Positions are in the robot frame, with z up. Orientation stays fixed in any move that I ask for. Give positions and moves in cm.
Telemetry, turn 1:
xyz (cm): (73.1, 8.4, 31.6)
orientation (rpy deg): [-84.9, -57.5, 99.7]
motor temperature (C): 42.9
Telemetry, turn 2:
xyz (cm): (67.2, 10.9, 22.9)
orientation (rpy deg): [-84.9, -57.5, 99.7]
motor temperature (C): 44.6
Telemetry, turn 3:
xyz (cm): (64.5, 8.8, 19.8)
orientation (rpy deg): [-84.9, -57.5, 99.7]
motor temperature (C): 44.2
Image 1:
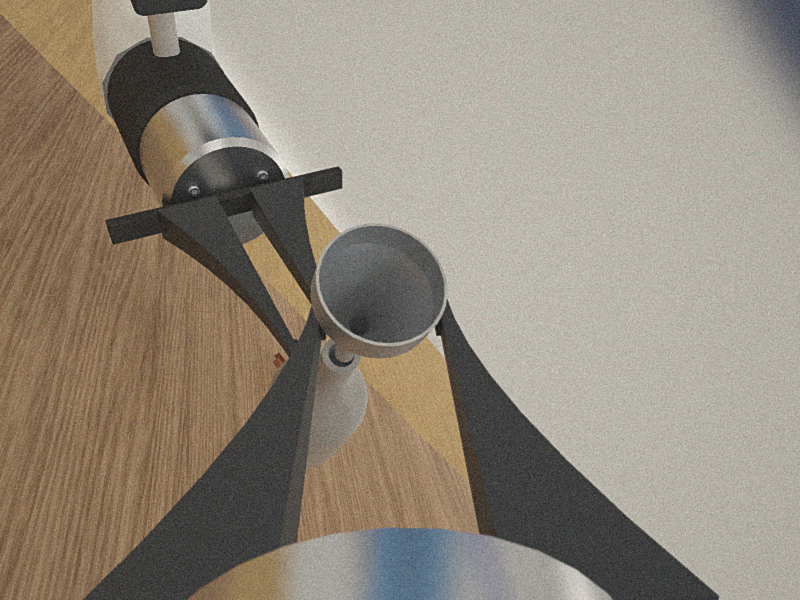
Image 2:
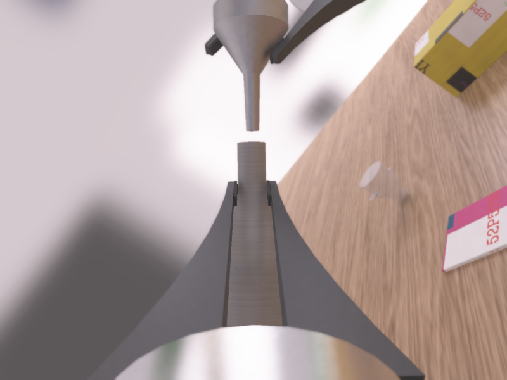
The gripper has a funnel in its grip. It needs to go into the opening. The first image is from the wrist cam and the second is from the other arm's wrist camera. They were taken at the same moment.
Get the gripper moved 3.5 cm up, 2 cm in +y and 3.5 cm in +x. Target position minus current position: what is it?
(3.5, 2.0, 3.5)

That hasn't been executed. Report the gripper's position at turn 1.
(73.1, 8.4, 31.6)

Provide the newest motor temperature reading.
44.2 C

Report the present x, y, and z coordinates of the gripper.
(64.5, 8.8, 19.8)
